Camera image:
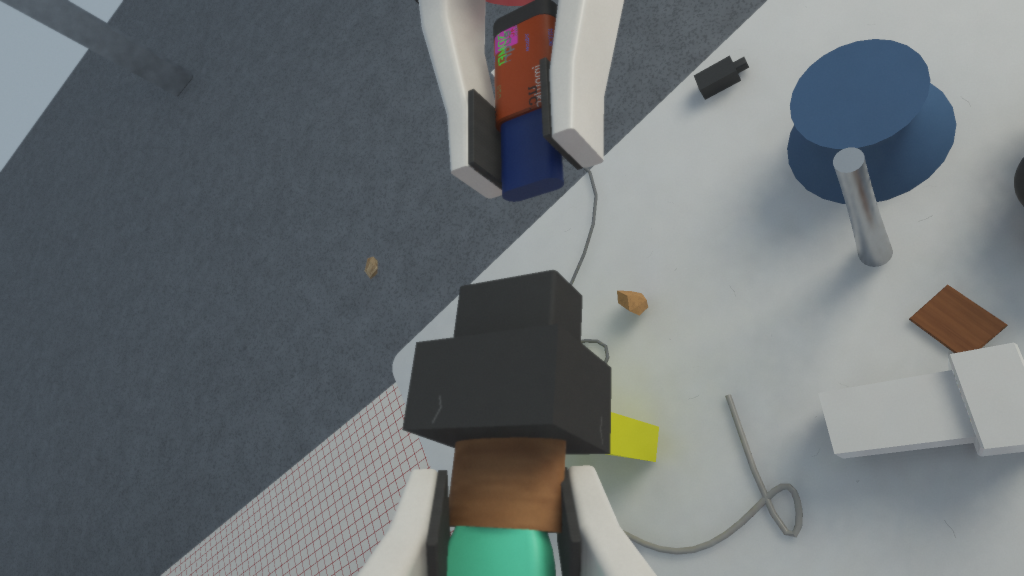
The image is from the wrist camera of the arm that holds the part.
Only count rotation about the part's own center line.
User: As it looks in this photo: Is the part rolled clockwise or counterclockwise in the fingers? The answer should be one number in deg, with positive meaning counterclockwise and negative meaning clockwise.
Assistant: 30
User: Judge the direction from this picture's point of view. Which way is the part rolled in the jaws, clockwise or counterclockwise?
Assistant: Counterclockwise
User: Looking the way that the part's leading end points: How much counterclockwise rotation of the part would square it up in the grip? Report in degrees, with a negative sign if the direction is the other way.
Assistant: -30
